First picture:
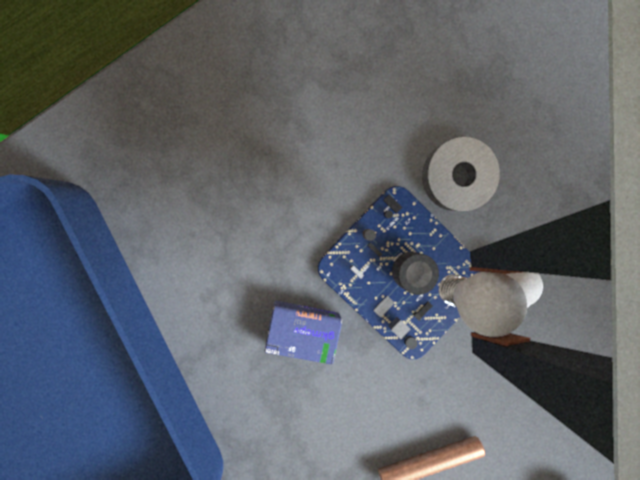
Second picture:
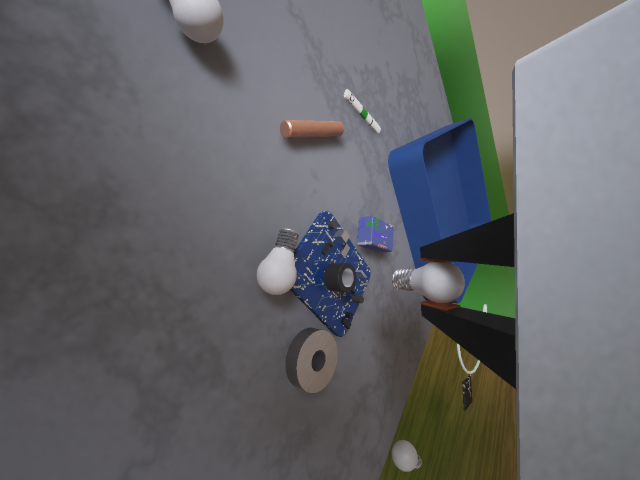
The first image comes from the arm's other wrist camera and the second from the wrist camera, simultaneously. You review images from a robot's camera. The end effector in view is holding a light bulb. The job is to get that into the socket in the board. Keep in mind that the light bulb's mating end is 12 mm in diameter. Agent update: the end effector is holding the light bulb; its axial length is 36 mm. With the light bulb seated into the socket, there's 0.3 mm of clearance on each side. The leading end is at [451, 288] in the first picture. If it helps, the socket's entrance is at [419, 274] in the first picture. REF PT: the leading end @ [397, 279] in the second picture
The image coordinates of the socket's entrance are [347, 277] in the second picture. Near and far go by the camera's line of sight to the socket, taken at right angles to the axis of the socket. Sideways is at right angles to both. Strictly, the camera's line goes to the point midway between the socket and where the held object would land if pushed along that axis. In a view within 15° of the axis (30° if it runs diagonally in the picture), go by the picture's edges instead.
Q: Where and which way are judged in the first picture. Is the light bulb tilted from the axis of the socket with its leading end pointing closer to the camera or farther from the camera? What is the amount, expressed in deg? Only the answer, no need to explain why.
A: closer, 7°
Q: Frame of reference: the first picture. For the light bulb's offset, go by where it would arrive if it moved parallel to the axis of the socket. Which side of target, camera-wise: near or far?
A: Far.
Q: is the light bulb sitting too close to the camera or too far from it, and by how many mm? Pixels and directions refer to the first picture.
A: too far from the camera, 1.1 mm
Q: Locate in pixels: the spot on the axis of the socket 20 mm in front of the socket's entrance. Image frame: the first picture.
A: [433, 281]
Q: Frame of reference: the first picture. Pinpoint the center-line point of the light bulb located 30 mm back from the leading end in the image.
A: [499, 306]
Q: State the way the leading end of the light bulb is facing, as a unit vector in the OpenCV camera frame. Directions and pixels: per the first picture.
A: [-0.20, -0.08, 0.98]
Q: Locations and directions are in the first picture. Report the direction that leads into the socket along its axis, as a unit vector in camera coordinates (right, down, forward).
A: [-0.08, -0.06, 0.99]
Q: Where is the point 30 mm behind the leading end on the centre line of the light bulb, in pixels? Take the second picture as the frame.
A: [449, 281]
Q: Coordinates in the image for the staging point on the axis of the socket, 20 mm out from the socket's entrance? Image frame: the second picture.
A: [373, 278]
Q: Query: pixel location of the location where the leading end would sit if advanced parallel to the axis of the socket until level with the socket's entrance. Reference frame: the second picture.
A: [346, 277]
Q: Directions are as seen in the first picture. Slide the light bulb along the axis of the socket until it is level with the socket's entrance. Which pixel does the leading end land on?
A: [421, 274]
